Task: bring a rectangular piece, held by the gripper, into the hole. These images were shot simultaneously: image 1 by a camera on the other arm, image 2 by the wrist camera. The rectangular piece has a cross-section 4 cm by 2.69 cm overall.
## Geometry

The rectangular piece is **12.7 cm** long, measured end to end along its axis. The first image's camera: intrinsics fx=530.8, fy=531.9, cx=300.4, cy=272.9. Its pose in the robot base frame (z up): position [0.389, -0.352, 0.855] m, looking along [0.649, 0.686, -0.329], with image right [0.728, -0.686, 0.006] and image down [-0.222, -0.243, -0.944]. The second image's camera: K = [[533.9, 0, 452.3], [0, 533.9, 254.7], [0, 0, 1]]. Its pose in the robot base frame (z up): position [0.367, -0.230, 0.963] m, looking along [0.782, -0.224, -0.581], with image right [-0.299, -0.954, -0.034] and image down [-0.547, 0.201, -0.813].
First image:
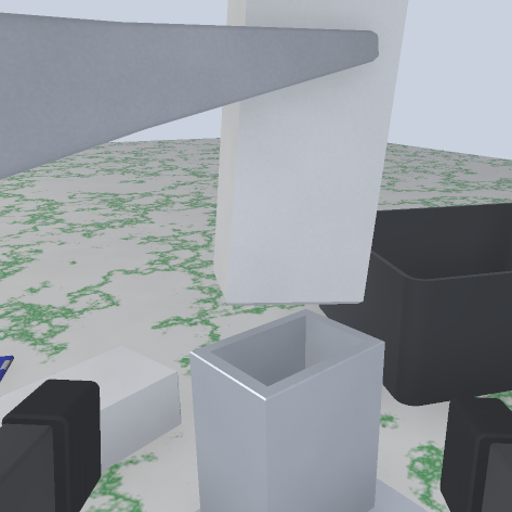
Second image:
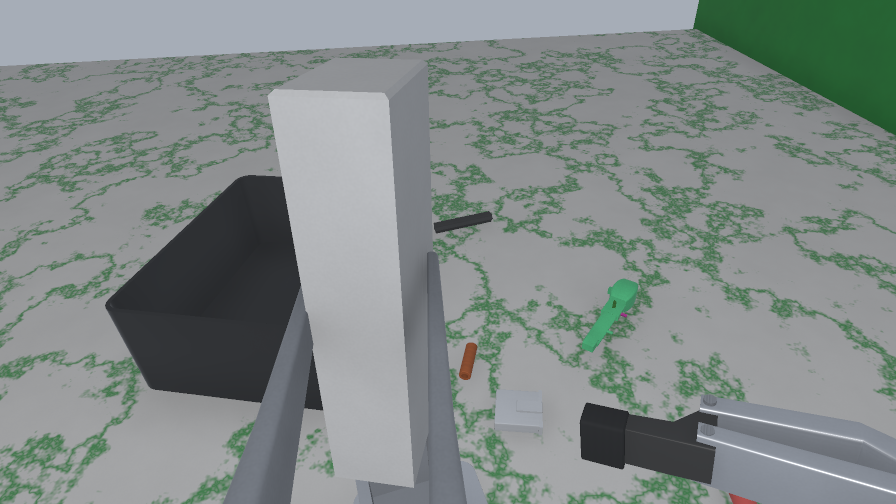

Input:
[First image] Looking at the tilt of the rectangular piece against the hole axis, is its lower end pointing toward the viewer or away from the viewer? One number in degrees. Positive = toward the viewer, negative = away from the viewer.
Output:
1
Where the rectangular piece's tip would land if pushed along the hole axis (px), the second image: (395, 465)

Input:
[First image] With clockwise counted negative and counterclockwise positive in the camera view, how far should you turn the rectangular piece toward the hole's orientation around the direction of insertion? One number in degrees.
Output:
+27°

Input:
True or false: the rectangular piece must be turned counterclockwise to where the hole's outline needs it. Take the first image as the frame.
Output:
True
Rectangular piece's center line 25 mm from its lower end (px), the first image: (293, 208)
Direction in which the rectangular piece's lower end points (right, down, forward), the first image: [-0.10, 0.94, 0.31]

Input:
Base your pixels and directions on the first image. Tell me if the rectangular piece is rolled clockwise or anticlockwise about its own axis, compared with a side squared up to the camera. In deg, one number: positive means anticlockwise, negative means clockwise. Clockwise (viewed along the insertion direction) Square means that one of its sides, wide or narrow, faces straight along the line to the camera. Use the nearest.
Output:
17
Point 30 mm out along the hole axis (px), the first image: (289, 253)

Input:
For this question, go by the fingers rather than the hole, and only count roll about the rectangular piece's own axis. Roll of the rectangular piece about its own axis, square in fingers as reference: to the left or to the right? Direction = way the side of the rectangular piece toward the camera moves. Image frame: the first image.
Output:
Left
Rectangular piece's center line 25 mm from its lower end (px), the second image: (385, 385)

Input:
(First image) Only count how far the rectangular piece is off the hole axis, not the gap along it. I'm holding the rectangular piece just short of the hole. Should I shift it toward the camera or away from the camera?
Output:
I should shift it toward the camera.
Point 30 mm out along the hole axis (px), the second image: (394, 415)
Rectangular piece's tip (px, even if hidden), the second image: (390, 436)
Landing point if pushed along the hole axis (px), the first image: (285, 342)
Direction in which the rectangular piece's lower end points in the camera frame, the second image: [0.01, 0.86, 0.50]
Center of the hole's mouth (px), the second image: (402, 465)
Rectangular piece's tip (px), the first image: (285, 289)
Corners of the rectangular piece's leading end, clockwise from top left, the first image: (217, 275), (329, 275), (357, 303), (230, 305)

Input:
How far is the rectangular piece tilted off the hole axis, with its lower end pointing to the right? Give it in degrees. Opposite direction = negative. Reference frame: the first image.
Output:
-6
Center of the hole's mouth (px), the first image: (289, 346)
